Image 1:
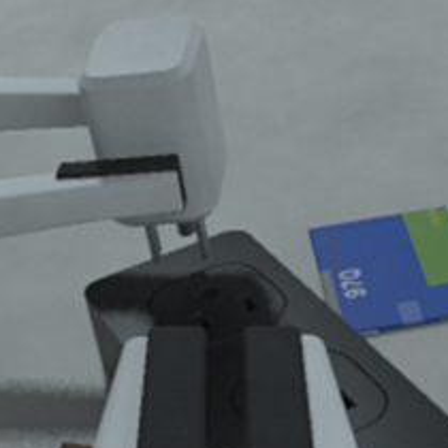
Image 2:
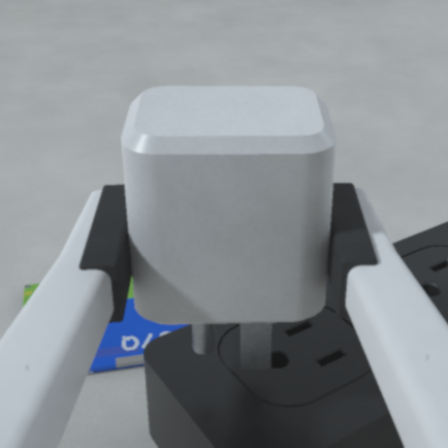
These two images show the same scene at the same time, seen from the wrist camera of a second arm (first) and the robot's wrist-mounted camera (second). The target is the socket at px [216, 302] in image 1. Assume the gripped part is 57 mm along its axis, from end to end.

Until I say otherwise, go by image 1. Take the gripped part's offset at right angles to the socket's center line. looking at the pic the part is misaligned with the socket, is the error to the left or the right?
to the left

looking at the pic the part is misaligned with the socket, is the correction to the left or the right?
to the right

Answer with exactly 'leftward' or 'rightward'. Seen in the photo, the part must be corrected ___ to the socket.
rightward

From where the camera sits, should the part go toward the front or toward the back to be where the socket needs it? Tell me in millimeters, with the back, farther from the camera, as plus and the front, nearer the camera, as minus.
-17.1 mm

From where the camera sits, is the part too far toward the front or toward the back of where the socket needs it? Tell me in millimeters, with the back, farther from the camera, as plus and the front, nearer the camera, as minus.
+17.1 mm

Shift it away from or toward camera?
Toward

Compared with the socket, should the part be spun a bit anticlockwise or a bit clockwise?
anticlockwise

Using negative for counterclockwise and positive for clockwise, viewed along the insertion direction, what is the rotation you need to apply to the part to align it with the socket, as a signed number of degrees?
-32°

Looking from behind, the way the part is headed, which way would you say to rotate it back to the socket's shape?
Counterclockwise.
